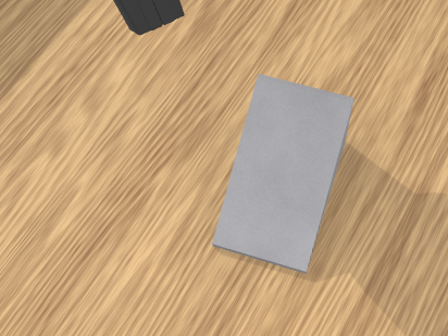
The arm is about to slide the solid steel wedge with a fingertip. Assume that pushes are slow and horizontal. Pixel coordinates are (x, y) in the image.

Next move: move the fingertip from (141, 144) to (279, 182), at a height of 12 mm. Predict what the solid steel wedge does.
It slides, and turns counterclockwise by about 35° (seen from above).
